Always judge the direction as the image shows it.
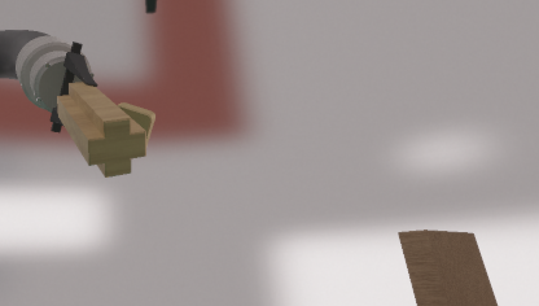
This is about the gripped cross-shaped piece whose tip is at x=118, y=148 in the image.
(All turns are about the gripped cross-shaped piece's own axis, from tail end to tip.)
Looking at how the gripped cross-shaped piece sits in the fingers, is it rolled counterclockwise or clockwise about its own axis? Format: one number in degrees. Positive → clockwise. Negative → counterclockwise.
-17
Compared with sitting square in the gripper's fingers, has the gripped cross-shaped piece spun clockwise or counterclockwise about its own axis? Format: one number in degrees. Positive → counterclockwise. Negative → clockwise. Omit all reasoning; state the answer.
+17
